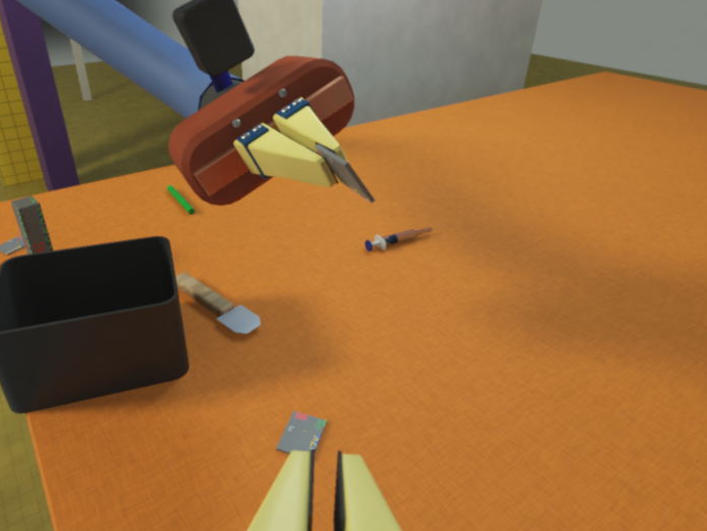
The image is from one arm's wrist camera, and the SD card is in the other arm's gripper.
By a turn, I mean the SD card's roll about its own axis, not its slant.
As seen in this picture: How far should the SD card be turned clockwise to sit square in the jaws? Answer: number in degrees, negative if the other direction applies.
9
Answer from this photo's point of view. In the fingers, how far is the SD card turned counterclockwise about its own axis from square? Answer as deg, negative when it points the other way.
9
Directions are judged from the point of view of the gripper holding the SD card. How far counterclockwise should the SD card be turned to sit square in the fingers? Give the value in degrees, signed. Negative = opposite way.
9
